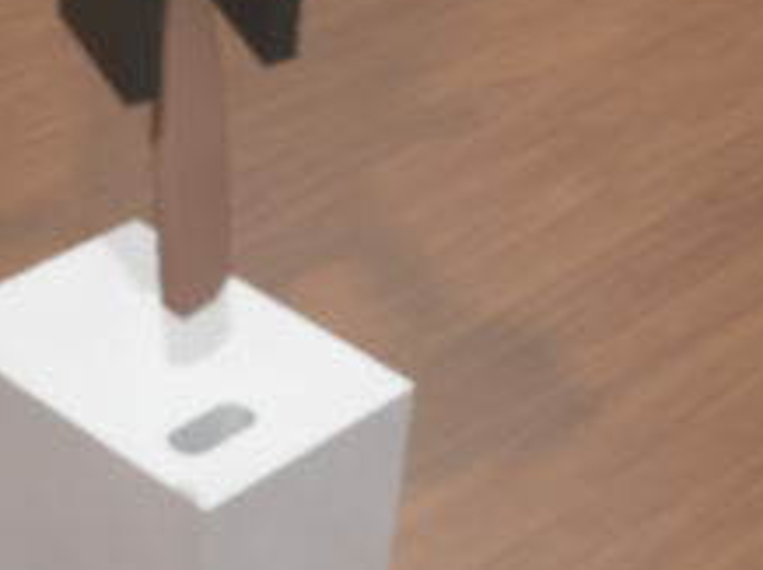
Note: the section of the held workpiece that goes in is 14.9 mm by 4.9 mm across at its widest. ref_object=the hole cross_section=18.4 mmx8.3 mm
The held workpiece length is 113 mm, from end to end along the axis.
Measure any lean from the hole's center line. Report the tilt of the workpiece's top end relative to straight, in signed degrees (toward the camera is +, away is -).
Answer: +7°
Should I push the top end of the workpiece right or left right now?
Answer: Right
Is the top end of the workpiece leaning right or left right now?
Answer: Left
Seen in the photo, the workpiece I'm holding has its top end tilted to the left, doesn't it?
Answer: Yes
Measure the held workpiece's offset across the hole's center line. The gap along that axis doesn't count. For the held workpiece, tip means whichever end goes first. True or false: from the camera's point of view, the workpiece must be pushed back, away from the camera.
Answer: False
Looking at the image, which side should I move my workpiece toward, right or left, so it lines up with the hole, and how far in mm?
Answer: Right, 4.0 mm
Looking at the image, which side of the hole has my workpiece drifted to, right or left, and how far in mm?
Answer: Left, 4.0 mm
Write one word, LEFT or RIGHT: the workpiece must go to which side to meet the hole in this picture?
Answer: RIGHT
